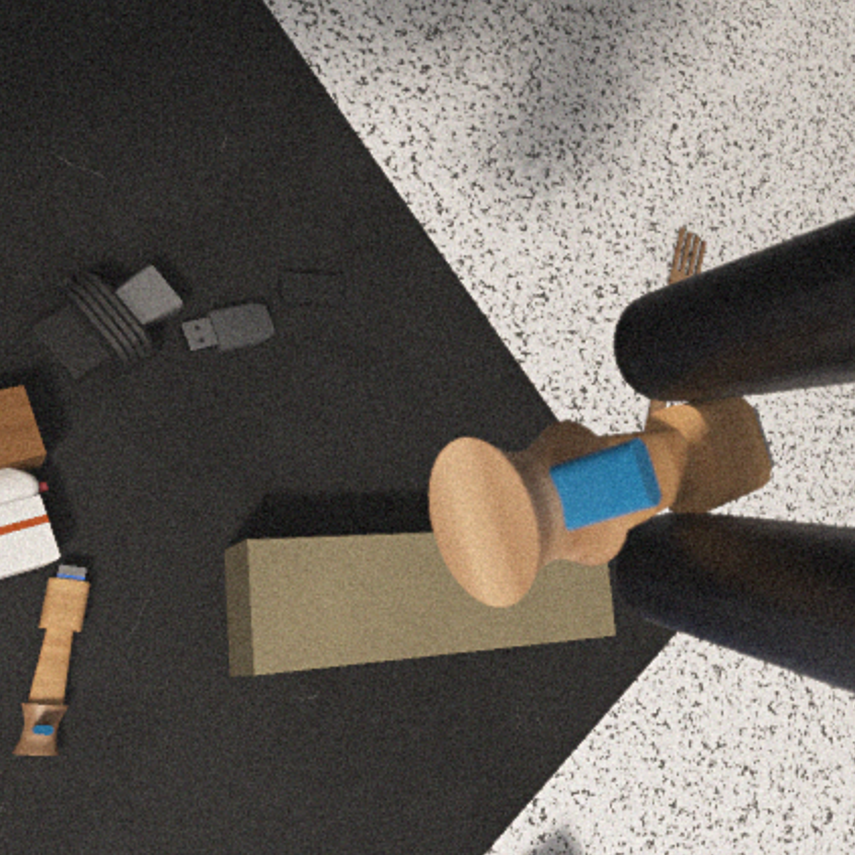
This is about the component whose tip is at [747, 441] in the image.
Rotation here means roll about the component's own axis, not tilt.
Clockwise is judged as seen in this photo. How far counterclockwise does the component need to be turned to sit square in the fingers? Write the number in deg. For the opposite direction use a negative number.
-15
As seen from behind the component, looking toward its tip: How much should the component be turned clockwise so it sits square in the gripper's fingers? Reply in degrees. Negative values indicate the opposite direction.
15
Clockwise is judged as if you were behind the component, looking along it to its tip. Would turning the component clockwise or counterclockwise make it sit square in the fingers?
Clockwise
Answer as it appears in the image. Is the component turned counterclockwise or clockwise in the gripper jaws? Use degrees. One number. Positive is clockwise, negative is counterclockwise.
-15
